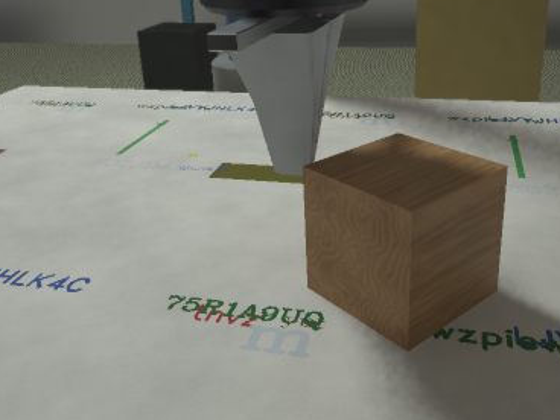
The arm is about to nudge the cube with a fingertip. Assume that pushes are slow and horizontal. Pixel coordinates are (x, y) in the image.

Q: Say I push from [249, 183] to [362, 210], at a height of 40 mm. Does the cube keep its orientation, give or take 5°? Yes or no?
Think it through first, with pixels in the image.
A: In the image, it goes mostly right.
The center of mass is at [402, 230]. Projected to the push's height, it's at [402, 206].
The push's line passes below the center of mass.
Pushing right, below the center of mass, turns it counterclockwise.
Answer: No
